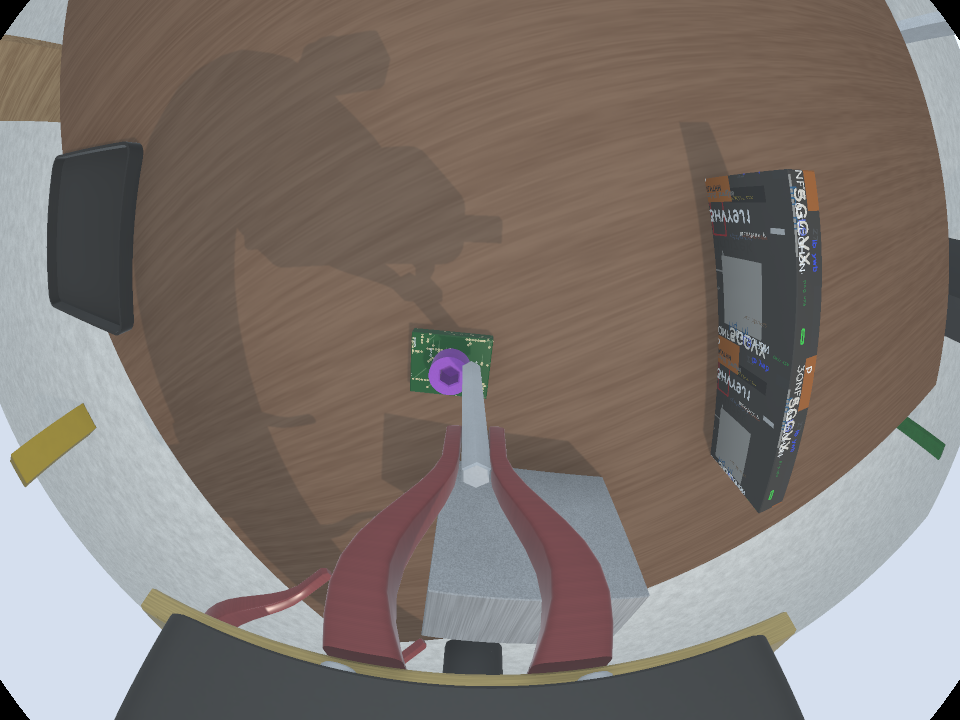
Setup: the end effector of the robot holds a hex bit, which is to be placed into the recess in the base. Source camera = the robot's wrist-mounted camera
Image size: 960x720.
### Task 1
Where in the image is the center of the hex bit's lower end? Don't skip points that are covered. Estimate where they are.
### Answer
x=471, y=370
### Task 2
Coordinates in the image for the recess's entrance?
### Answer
x=449, y=376
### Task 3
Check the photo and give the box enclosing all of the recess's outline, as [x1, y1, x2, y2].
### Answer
[439, 367, 458, 385]
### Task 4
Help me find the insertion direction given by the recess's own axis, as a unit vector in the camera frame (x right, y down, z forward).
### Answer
[0.01, -0.35, 0.94]
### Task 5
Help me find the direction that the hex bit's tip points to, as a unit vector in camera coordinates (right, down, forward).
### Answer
[-0.04, -0.35, 0.93]
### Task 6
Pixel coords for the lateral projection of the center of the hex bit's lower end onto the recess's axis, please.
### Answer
x=448, y=378
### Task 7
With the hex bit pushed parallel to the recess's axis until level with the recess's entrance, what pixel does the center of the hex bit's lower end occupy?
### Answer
x=471, y=368
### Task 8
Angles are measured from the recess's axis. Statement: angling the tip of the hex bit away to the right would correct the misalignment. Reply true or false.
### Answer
true
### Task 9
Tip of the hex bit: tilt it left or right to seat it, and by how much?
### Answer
Right by 3°
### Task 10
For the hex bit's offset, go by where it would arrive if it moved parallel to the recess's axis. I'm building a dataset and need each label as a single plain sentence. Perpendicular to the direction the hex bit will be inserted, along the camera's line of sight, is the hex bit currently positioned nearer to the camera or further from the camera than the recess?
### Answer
It is positioned nearer to the camera.
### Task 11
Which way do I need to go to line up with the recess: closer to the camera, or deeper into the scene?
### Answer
Deeper into the scene.
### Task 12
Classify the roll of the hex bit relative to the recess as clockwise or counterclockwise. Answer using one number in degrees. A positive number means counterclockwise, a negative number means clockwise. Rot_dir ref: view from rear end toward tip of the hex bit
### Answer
4
